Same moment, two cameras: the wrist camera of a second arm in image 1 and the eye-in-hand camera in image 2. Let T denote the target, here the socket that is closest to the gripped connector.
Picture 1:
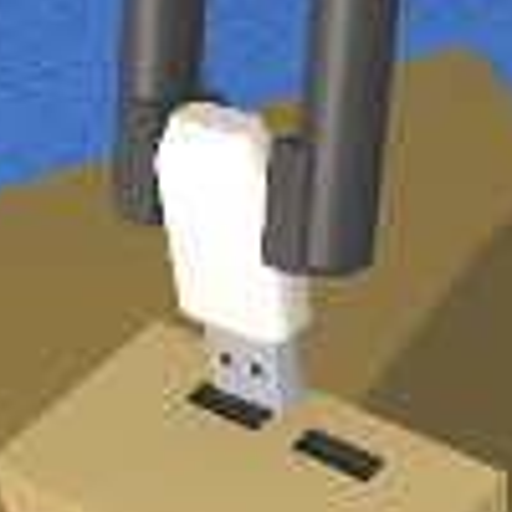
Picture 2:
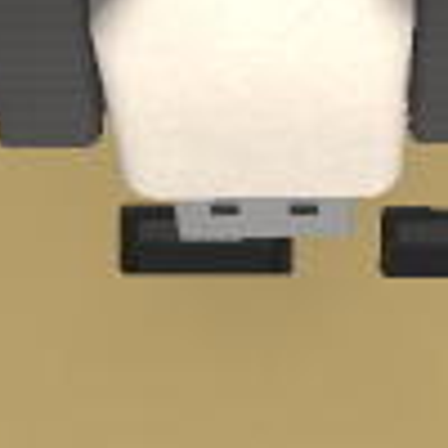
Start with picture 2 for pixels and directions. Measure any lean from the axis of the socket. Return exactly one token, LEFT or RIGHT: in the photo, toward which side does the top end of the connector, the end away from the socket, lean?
LEFT
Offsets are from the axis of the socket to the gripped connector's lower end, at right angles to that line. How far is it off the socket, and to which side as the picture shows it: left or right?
4.0 mm to the right
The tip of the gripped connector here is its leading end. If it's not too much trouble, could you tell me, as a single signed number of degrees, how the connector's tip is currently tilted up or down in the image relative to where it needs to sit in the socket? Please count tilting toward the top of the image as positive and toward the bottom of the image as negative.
-6°
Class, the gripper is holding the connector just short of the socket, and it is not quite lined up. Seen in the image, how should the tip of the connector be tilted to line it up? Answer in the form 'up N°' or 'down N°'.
up 6°
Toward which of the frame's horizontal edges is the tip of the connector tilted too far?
Toward the bottom edge
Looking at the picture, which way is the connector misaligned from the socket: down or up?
Up
